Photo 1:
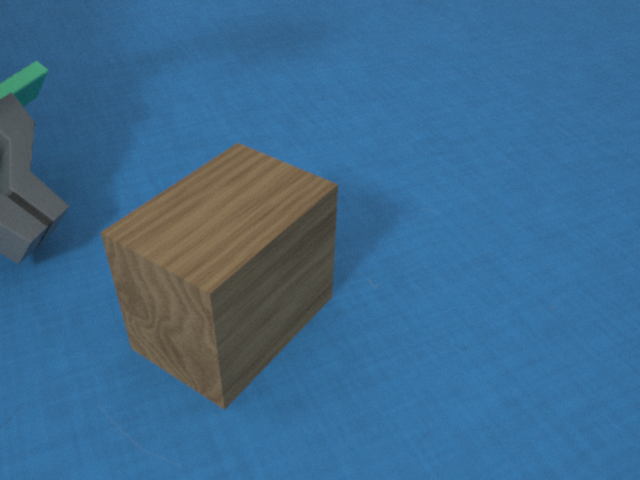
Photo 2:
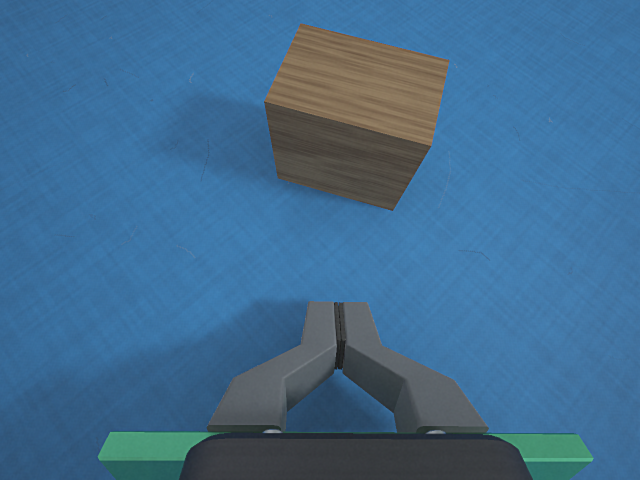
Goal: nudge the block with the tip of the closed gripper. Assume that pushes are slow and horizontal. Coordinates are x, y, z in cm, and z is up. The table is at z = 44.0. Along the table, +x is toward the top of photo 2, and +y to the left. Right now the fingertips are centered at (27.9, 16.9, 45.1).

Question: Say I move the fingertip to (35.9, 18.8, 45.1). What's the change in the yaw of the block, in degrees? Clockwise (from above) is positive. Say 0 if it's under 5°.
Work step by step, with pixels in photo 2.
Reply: The push goes from (336, 317) to (292, 135).
In photo 2, it goes mostly up.
The center of mass is at (351, 127). Projected to the push's height, it's at (348, 146).
The push's line passes left of the center of mass.
Pushing up, left of the center of mass, turns it clockwise.
Answer: 34
